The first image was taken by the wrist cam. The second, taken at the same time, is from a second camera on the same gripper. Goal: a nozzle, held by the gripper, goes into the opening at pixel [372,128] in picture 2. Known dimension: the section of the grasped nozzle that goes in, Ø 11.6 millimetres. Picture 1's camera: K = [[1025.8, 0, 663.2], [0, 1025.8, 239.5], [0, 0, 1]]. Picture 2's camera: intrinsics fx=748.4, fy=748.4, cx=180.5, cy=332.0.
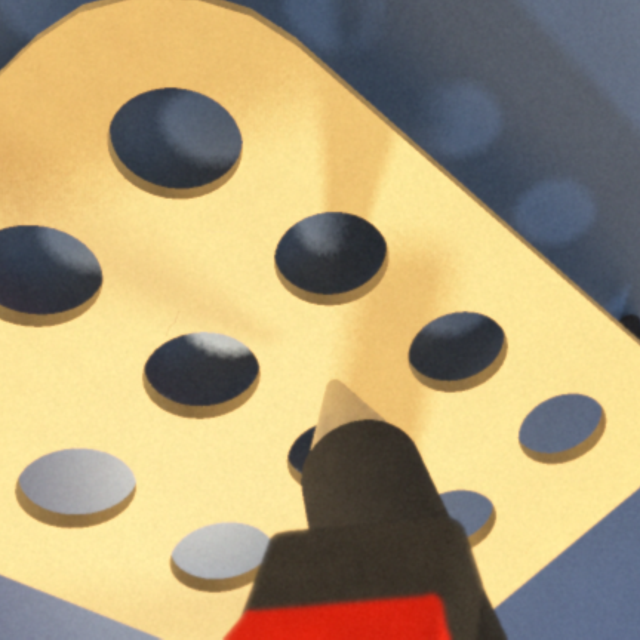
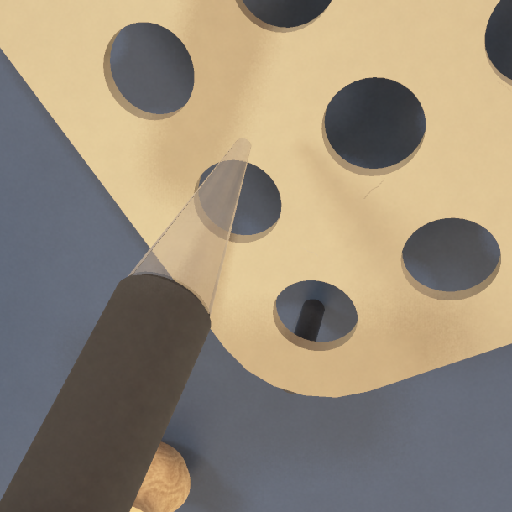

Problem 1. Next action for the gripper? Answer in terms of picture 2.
Tilt the nozzle's rear end 20° toward the viewer, pivoting on its tip. Move the nozzle 16.1 mm to the right and 6.1 mm toward the viewer. Then guide it straight in.
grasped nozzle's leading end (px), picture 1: (334, 387)
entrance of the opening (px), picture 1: (202, 376)
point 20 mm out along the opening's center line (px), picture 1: (197, 475)
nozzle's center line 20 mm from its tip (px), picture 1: (351, 439)
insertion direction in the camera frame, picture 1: [-0.33, -0.50, 0.80]
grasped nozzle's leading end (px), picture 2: (243, 144)
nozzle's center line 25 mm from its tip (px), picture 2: (180, 273)
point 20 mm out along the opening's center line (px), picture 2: (356, 184)
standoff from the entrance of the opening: 9.5 mm
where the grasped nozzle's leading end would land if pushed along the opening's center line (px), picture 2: (258, 121)
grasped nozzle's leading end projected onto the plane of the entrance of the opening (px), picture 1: (330, 346)
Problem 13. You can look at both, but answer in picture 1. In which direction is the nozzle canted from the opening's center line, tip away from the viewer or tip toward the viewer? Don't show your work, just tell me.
away
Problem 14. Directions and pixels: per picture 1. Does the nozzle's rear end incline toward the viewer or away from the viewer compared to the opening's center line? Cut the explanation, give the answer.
toward
